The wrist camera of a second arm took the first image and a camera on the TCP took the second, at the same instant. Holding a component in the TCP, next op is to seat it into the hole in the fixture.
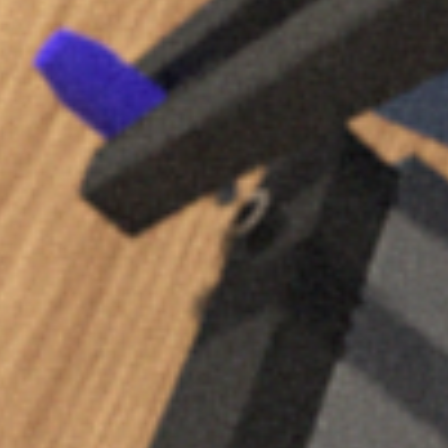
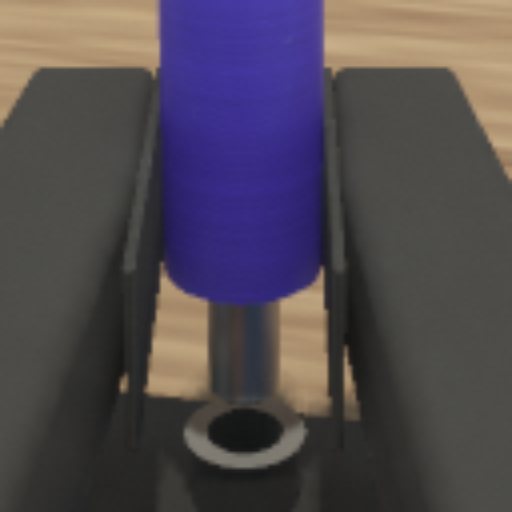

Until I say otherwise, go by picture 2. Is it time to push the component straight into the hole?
Yes. It's lined up and straight, so slide it straight in.
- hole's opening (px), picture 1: (247, 212)
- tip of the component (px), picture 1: (232, 199)
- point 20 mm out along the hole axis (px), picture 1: (160, 139)
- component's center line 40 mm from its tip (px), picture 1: (53, 49)
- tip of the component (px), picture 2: (244, 391)
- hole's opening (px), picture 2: (245, 431)
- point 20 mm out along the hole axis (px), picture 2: (243, 198)
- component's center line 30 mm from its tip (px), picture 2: (241, 29)
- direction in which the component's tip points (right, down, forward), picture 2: [0.00, 0.97, 0.24]
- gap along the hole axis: 3.6 mm
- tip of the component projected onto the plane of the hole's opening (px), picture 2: (245, 432)
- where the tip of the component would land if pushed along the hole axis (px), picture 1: (247, 212)
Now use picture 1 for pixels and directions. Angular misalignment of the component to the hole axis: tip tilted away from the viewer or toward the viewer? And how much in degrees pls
toward, 0.1°
